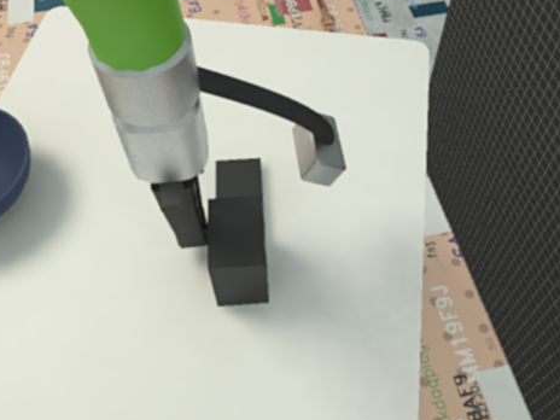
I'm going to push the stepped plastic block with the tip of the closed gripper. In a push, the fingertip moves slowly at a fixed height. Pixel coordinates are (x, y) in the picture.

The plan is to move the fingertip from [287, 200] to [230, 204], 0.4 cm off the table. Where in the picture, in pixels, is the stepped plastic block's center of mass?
[239, 242]

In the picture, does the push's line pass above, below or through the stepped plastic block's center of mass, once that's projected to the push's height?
Above it

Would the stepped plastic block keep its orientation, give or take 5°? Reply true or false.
false
